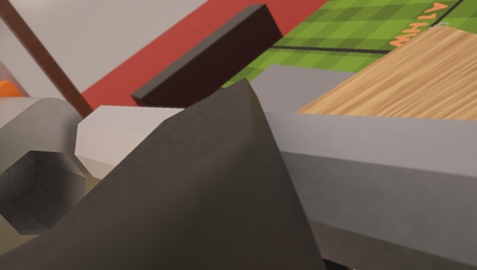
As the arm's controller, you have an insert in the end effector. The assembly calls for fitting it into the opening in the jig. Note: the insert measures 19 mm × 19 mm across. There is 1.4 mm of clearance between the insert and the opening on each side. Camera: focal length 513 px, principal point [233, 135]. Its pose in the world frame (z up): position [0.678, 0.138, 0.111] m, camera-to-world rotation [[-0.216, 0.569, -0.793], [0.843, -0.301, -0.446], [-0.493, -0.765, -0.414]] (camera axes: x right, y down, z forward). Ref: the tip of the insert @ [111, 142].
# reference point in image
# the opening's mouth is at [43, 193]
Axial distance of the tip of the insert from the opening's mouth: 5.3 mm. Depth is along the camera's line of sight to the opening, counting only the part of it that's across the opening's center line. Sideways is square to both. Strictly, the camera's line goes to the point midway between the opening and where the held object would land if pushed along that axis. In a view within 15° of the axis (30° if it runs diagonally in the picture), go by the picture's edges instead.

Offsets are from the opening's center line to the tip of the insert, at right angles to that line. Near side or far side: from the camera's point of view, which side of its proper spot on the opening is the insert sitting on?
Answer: Far side
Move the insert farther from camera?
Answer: No
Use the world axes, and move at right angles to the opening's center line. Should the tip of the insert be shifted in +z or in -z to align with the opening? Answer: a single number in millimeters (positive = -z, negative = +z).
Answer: +0.1
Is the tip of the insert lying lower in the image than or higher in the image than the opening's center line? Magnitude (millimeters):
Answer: 18.3 mm higher
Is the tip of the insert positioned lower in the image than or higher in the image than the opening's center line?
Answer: higher
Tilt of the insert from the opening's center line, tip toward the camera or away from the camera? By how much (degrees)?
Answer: 0°
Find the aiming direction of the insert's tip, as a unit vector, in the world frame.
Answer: [-0.55, -0.83, 0.00]
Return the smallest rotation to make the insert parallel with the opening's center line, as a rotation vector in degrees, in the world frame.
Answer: [0, 0, 0]
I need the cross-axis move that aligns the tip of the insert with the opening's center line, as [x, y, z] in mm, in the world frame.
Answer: [17.5, -11.6, -0.1]
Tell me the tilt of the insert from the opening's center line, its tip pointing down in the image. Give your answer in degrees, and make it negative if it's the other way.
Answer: 0
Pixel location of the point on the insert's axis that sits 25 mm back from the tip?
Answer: [153, 150]
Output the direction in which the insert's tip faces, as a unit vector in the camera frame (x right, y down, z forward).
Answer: [-0.58, -0.06, 0.81]
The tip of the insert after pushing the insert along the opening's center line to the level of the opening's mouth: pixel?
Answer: [103, 140]
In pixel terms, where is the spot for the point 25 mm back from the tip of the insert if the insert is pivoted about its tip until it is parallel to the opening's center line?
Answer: [153, 150]
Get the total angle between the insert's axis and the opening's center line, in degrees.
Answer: 0
